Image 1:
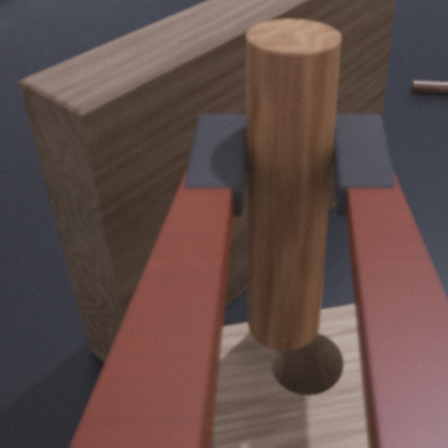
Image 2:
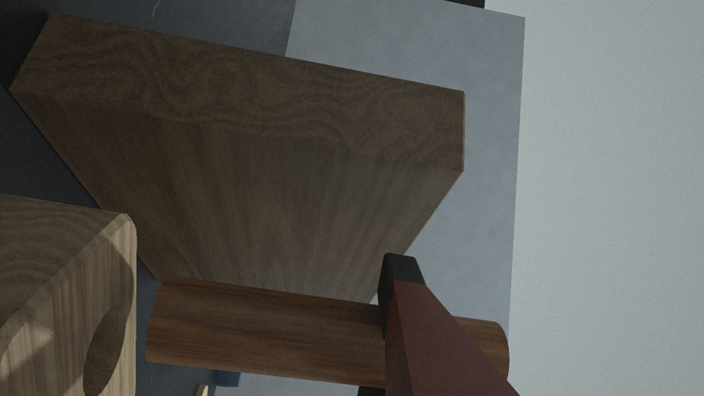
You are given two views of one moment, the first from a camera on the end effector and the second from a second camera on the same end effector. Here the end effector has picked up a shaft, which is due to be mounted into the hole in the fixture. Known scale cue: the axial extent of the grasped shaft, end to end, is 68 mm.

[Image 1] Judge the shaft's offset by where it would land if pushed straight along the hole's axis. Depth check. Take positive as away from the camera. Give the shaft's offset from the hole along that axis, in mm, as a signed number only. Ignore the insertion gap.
+5.1
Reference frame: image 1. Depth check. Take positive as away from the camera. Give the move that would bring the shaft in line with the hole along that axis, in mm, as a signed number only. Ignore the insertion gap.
-5.1
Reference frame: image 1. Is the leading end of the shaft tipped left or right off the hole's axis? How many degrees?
Left, 1 deg
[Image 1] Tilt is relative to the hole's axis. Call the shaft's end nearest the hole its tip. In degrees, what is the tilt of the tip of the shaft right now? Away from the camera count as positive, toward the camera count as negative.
-4°
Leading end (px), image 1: [283, 321]
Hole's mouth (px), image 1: [307, 361]
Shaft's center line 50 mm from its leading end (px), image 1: [290, 127]
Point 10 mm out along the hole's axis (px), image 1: [308, 332]
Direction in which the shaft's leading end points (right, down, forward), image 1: [-0.03, 0.87, 0.49]
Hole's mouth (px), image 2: [106, 350]
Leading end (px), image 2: [159, 317]
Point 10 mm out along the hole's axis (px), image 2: [162, 358]
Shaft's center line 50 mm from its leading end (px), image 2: [409, 349]
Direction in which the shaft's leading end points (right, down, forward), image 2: [-0.97, -0.17, -0.16]
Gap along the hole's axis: 7.1 mm
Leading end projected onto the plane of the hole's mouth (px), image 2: [121, 311]
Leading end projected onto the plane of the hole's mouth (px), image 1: [283, 341]
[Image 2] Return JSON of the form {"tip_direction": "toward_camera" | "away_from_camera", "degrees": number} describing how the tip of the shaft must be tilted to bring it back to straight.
{"tip_direction": "away_from_camera", "degrees": 4}
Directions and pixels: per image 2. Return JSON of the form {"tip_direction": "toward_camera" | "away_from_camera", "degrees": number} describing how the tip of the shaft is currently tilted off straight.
{"tip_direction": "toward_camera", "degrees": 4}
